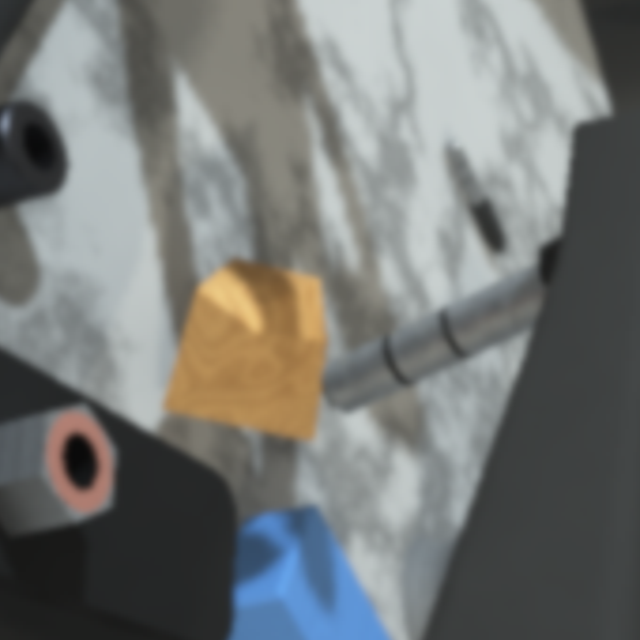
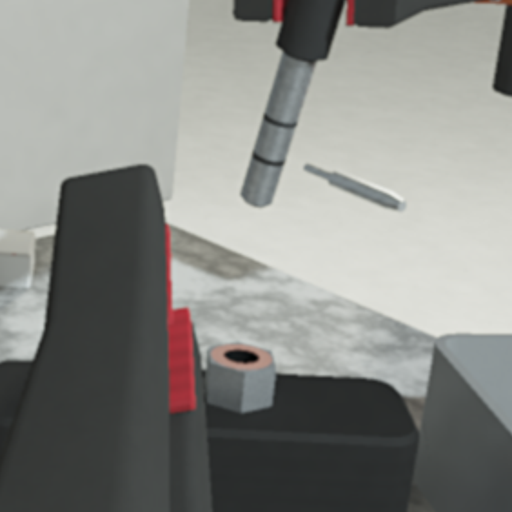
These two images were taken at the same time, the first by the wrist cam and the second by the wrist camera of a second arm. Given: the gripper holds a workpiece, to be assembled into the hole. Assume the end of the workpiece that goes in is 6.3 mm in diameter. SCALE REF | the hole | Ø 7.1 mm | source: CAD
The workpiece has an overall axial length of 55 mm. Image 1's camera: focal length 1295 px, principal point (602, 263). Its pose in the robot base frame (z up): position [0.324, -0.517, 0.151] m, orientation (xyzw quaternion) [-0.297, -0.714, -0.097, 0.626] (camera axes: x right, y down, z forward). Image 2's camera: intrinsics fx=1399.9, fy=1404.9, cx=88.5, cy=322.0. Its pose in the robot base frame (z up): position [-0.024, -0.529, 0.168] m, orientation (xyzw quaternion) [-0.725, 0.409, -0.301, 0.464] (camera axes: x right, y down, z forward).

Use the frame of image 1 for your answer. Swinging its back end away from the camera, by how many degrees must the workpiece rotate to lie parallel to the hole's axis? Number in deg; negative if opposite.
+5.0
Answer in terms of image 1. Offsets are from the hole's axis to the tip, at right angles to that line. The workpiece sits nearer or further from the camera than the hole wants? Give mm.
Further, 1.6 mm.
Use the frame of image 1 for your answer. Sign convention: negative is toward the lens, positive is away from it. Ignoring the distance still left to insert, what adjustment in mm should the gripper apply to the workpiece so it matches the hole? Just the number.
-1.6
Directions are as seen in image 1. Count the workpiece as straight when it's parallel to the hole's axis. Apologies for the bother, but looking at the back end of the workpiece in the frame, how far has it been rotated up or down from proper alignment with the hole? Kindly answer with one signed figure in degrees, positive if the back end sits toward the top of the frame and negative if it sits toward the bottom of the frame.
+10.8°
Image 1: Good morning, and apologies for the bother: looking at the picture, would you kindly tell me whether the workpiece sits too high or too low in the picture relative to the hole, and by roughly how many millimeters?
Too high, by 1.2 mm
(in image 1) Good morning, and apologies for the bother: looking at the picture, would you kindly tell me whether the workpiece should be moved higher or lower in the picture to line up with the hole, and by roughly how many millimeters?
Lower, by 1.2 mm
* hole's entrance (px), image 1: (80, 461)
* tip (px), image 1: (332, 391)
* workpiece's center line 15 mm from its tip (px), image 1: (443, 339)
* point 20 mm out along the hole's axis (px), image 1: (233, 425)
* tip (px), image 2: (254, 202)
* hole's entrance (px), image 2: (241, 356)
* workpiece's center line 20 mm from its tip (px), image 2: (285, 102)
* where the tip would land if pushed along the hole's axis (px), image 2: (237, 360)
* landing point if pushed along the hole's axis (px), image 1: (86, 449)
